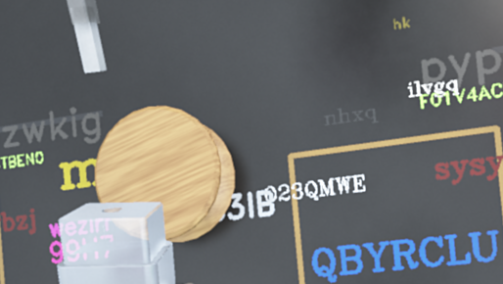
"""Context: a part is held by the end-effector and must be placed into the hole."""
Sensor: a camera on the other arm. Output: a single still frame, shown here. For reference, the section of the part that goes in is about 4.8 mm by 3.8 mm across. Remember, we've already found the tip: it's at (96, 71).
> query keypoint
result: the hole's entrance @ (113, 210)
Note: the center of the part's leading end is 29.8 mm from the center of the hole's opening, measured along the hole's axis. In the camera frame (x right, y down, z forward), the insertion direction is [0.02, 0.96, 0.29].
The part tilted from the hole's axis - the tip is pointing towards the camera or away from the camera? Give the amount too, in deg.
2° away

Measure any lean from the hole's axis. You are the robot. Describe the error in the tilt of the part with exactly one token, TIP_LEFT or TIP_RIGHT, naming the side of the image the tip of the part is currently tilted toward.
TIP_RIGHT

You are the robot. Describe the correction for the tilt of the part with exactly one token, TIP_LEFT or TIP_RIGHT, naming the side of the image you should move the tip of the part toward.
TIP_LEFT

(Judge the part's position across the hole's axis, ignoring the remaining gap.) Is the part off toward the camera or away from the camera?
toward the camera

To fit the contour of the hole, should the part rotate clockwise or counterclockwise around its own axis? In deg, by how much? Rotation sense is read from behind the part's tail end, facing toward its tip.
2° counterclockwise

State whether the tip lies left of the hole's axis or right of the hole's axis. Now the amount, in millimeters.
0 mm

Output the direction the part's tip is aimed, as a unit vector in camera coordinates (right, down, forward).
[0.10, 0.93, 0.36]

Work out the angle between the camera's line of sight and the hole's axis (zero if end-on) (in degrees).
79

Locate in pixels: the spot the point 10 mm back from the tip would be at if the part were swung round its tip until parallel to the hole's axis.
(91, 19)

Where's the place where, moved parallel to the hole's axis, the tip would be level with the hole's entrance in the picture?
(112, 213)
